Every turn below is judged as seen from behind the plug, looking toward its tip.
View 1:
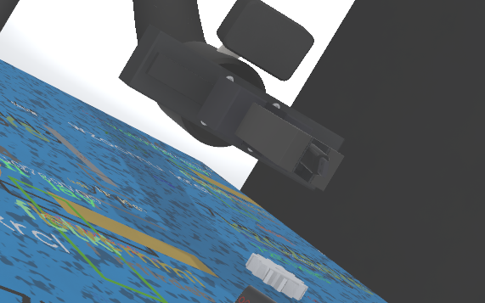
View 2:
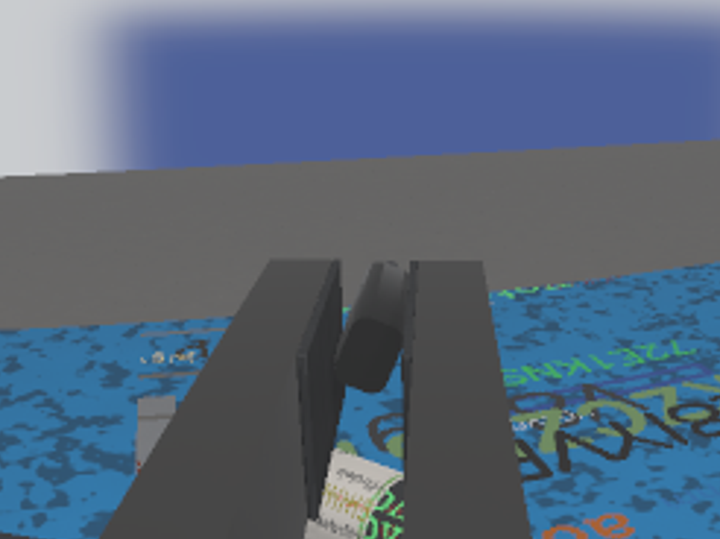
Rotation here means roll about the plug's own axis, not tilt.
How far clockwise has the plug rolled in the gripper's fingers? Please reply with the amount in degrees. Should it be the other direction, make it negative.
22
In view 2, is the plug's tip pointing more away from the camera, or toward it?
away
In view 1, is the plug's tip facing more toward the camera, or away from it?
toward
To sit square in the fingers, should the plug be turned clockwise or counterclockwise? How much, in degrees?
counterclockwise, 22 degrees
